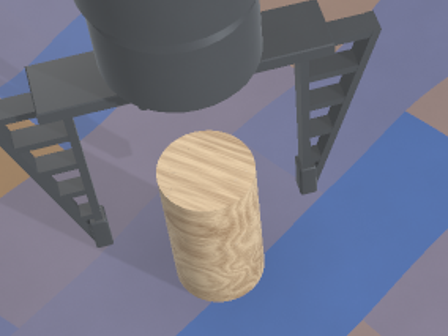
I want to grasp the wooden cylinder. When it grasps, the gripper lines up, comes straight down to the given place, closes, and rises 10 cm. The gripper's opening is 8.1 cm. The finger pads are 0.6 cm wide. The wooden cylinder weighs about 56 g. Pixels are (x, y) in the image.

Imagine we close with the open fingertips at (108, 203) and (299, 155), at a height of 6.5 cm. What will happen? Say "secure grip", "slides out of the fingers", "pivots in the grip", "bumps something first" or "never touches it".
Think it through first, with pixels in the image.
Way in: clear.
The fingers overlap it by 0.8 cm from their tips.
Width at the pads: 3.9 cm
Once gripped, the pads press on it head-on.
Weight: about 56 g
Center of mass: (213, 219), 0.1 cm horizontally from the middle of where it's gripped
The pads can hold that.
Answer: secure grip
